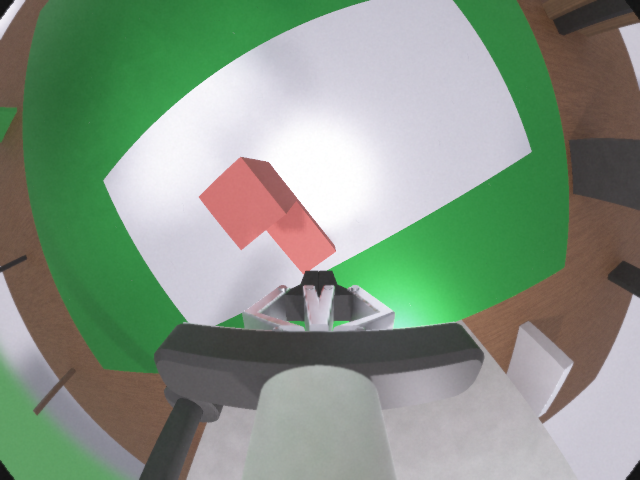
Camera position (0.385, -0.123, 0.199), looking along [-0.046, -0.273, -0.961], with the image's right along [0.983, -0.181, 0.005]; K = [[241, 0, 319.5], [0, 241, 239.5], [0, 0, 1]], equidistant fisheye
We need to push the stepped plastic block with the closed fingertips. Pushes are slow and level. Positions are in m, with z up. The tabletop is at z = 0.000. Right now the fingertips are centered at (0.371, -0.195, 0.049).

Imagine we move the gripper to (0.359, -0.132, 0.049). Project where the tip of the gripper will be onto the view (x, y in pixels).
(280, 194)

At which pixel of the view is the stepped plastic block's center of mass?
(267, 207)

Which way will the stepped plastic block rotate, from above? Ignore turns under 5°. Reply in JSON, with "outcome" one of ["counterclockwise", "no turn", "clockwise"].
{"outcome": "counterclockwise"}

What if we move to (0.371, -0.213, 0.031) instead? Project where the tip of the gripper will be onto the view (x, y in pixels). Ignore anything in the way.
(322, 291)
